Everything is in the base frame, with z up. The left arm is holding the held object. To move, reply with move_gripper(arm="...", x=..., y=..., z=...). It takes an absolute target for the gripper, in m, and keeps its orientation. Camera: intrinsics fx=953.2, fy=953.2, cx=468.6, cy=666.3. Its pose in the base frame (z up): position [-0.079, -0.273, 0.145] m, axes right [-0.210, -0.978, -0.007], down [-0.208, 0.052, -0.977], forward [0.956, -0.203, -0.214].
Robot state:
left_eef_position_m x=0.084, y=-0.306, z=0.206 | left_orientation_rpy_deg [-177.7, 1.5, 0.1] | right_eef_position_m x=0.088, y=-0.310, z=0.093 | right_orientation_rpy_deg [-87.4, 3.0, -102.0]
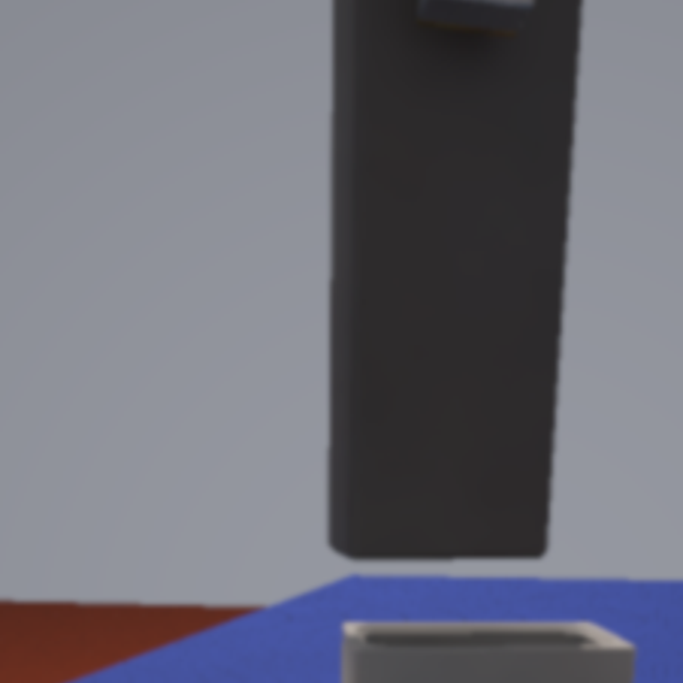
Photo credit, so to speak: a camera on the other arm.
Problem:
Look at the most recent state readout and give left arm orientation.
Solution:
[-177.7, 1.5, 0.1]
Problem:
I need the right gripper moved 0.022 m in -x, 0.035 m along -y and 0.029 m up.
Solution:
move_gripper(arm="right", x=0.066, y=-0.345, z=0.122)
